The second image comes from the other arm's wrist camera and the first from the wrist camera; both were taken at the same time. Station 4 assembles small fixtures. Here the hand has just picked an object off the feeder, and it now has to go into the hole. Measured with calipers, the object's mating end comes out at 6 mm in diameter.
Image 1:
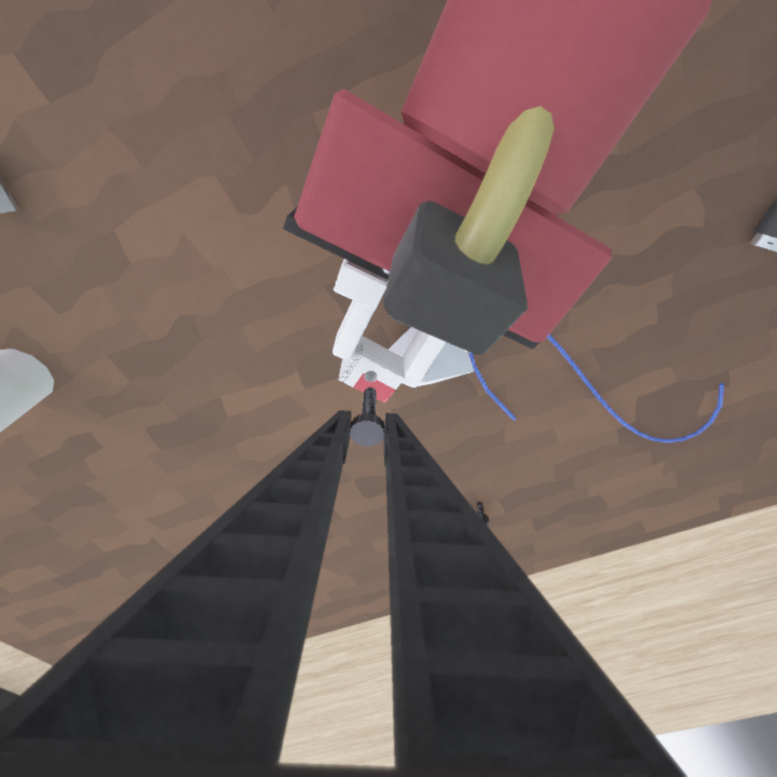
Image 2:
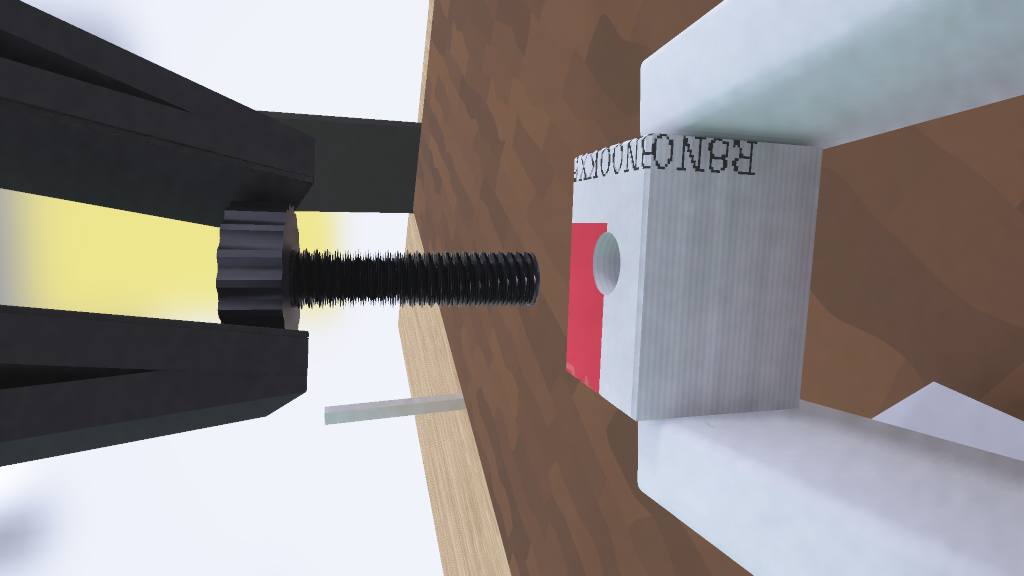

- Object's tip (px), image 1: (370, 391)
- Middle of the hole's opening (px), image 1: (370, 376)
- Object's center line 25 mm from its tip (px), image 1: (367, 427)
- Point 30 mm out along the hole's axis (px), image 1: (367, 417)
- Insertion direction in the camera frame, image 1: [0.01, -0.58, 0.82]
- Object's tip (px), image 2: (531, 279)
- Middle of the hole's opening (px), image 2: (605, 263)
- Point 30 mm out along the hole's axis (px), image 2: (299, 260)
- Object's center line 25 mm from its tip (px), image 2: (281, 278)
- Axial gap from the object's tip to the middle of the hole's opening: 7.0 mm
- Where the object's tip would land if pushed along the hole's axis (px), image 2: (591, 279)
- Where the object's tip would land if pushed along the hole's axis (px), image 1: (370, 383)
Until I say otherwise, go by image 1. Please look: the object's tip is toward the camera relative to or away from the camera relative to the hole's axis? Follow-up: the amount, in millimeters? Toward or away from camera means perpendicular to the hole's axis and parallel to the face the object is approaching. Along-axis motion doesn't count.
Away, 3.9 mm
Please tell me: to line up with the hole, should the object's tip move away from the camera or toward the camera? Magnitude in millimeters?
Toward, 3.9 mm
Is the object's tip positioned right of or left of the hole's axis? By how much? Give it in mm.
Right, 0.3 mm
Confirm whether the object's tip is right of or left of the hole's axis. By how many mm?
Right, 0.3 mm
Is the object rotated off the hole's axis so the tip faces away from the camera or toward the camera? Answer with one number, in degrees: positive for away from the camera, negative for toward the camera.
0.0
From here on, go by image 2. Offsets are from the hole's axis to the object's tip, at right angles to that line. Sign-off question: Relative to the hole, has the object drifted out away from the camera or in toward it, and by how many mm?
Out away from the camera, 3.6 mm
